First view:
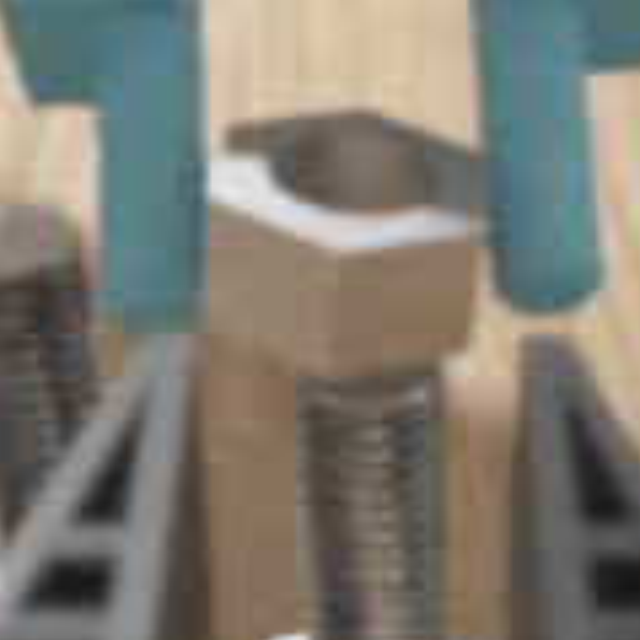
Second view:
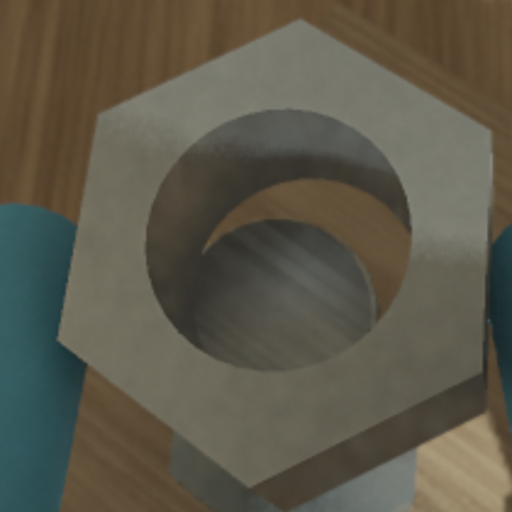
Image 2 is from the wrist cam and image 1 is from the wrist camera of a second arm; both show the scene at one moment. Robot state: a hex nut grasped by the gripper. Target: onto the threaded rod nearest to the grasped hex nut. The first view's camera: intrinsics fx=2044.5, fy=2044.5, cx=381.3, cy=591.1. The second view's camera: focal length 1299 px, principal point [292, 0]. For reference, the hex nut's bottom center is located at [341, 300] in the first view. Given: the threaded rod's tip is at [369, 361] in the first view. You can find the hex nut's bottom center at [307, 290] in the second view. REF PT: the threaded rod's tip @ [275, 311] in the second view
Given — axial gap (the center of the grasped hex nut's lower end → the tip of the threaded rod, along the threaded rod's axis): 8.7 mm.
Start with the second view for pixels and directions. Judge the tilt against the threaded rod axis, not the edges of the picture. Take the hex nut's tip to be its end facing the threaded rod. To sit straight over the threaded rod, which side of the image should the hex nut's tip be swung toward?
Left
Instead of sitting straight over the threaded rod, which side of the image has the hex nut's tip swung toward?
Right
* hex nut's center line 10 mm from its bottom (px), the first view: [349, 227]
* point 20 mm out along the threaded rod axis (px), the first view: [367, 218]
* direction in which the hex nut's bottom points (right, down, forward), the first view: [-0.10, 0.78, 0.62]
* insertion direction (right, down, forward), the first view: [0.01, 0.78, 0.62]
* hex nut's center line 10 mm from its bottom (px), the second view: [290, 259]
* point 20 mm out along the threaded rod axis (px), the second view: [262, 251]
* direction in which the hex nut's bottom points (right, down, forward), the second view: [0.15, 0.45, 0.88]
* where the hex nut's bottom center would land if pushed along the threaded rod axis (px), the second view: [310, 314]
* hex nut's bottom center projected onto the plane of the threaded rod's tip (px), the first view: [343, 361]
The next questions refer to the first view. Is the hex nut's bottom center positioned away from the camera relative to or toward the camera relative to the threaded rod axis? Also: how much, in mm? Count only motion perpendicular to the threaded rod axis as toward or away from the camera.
0 mm
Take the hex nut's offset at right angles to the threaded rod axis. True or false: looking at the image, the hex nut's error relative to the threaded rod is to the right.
False
